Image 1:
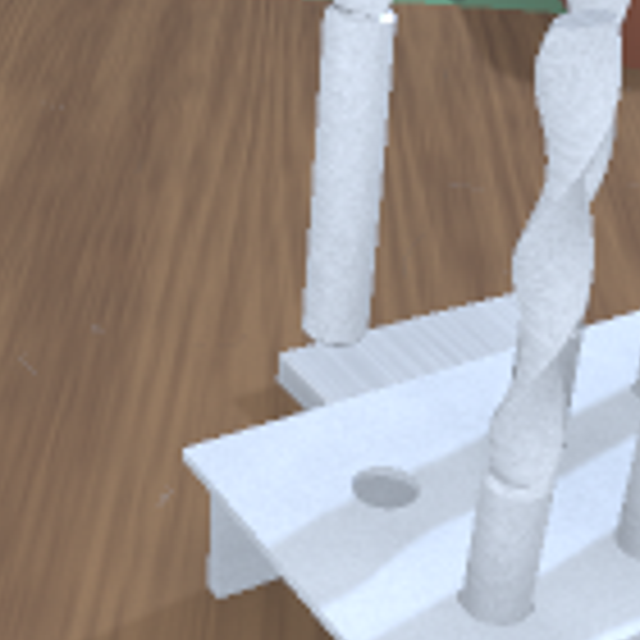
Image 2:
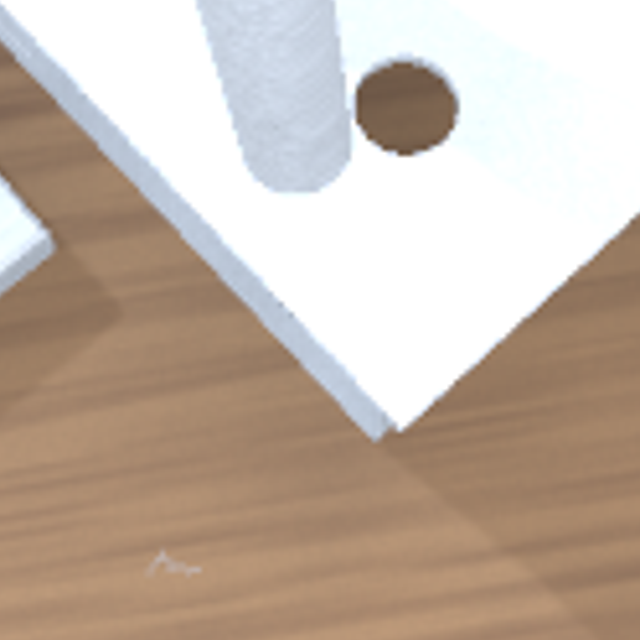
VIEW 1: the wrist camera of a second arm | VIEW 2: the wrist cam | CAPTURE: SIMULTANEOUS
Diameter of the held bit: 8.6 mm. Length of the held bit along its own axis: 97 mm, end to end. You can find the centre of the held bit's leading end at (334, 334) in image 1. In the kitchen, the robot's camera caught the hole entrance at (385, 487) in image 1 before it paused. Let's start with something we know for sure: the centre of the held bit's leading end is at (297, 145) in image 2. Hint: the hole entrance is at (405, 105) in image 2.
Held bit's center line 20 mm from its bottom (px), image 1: (346, 191)
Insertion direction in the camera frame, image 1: [0.04, 0.80, 0.60]
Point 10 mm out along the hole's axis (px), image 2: (414, 58)
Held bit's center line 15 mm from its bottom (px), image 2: (280, 67)
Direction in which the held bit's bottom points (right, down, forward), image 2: [0.09, 0.30, 0.95]
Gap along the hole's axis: 16 mm
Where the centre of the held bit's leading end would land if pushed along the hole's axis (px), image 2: (294, 213)
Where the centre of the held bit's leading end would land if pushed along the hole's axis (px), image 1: (327, 434)
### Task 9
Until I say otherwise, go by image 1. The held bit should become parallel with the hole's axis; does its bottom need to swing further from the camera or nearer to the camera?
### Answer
Further
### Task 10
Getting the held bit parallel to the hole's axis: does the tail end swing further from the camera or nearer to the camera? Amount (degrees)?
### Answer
5° nearer
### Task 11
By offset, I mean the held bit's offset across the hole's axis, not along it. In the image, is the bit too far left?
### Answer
Yes
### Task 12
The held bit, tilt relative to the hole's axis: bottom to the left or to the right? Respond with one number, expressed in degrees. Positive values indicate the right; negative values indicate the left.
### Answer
-1
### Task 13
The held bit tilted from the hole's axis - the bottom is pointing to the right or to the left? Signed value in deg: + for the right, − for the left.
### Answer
-1
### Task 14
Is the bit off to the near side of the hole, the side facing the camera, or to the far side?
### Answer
far
